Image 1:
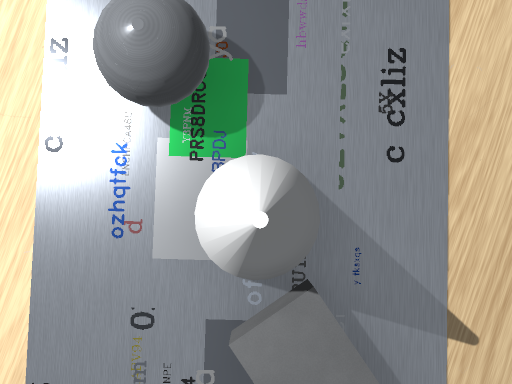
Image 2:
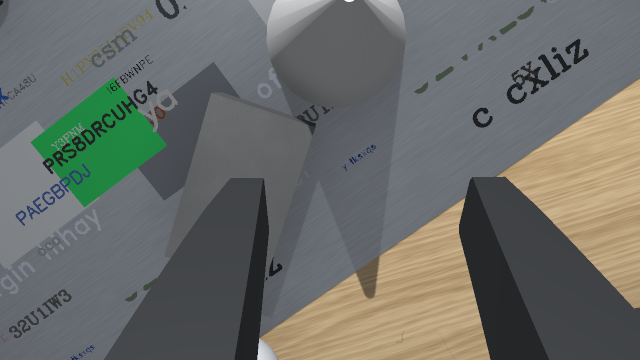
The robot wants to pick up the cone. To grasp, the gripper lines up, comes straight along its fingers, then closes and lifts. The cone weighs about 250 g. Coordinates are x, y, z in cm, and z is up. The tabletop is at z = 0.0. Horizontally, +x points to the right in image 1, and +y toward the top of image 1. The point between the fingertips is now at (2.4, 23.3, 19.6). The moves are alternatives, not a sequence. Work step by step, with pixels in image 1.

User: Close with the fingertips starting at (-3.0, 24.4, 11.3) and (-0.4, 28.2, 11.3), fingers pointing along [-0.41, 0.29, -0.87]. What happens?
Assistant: Open fingertips: (235, 273) and (302, 177)
Their height above the table: 11.3 cm
Way in: clear.
The fingers overlap it by 1.7 cm from their tips.
Width at the pads: 2.1 cm
Once gripped, the pads press on it about 15° from head-on.
Weight: about 250 g
Center of mass: (257, 217)
The pads can hold that.
Answer: It's held firmly, and lifts cleanly.

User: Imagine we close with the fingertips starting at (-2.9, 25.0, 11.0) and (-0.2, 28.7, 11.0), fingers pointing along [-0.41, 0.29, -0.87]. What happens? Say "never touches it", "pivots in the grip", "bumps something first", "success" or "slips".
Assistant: Open fingertips: (238, 258) and (304, 164)
Their height above the table: 11.0 cm
Way in: clear.
The fingers overlap it by 2.1 cm from their tips.
Width at the pads: 2.4 cm
Once gripped, the pads press on it about 15° from head-on.
Weight: about 250 g
Center of mass: (257, 217)
The pads can hold that.
Answer: success

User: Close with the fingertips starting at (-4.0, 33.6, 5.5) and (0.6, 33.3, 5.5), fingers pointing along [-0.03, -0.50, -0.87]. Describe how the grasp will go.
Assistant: Open fingertips: (222, 86) and (307, 91)
Their height above the table: 5.5 cm
Way in: clear.
Between the pads: nothing. They close 5.0 cm short of it.
Answer: The fingers miss it, and close on air.
